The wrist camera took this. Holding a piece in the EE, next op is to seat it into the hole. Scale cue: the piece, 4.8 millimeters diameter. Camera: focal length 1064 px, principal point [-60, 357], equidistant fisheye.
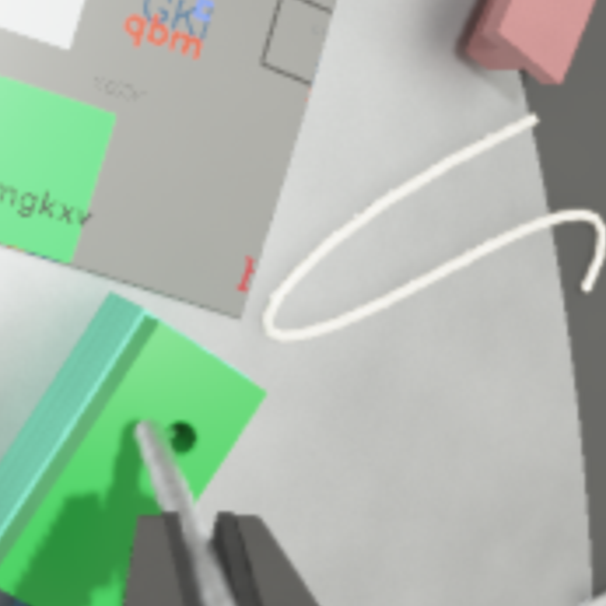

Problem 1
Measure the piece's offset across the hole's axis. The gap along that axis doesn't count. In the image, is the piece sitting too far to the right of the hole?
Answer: No
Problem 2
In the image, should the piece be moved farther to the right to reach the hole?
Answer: Yes
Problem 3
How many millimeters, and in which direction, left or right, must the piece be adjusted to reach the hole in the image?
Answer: 6.9 mm, right
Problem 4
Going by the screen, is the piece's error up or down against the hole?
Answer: The error is up on the screen.
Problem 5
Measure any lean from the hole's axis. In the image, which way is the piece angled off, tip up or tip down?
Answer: Tip up
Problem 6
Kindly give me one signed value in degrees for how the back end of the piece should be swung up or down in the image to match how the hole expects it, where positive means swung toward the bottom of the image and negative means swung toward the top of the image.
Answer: -13°
